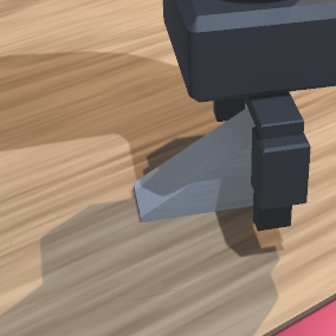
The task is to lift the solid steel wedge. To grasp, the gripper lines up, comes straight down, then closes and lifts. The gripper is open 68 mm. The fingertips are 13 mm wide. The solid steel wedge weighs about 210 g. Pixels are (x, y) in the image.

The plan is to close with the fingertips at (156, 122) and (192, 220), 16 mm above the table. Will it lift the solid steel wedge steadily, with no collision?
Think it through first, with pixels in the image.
Way in: clear.
The fingers overlap it by 1 mm from their tips.
They meet a corner or a slope.
That's too steep for friction to hold.
Answer: No.
